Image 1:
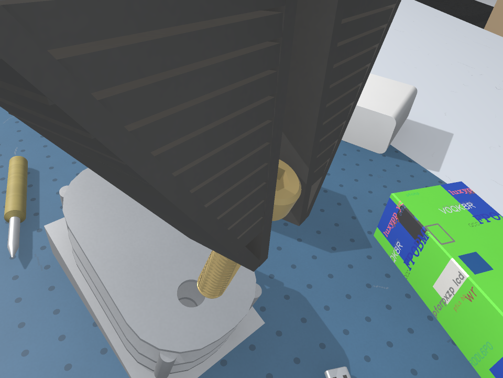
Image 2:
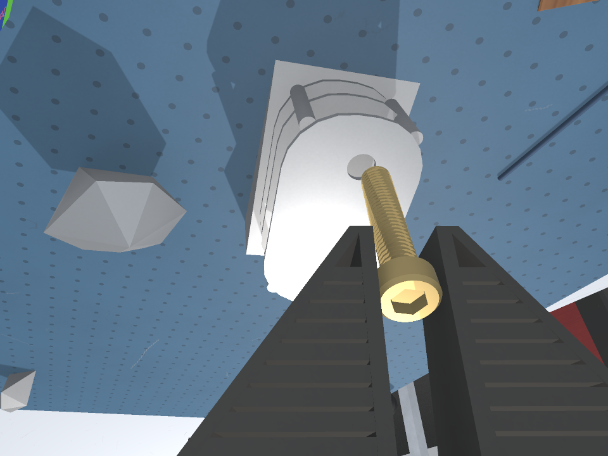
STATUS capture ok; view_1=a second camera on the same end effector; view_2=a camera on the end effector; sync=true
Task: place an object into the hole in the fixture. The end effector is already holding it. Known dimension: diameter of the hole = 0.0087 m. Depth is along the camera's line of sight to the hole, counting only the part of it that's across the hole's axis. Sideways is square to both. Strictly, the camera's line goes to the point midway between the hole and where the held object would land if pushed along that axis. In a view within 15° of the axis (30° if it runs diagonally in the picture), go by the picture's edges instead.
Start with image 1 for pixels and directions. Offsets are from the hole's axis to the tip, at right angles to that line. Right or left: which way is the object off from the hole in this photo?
It's off to the right.

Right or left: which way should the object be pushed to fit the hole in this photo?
It should be pushed to the left.

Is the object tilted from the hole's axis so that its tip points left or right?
left

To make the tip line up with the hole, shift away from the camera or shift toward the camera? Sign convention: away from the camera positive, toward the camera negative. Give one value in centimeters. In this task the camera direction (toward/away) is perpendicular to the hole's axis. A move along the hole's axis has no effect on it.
0.19

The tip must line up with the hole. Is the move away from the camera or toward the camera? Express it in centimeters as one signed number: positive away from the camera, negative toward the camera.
0.19

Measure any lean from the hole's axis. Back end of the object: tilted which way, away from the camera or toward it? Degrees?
Away from the camera, 6°
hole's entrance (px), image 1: (191, 293)
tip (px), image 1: (210, 285)
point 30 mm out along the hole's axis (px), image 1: (208, 246)
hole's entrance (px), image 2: (361, 167)
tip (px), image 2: (375, 178)
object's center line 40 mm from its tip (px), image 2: (404, 285)
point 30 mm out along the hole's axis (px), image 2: (389, 228)
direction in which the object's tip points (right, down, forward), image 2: [-0.01, -0.60, 0.80]
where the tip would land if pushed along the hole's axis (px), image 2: (363, 153)
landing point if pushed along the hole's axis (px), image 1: (202, 304)
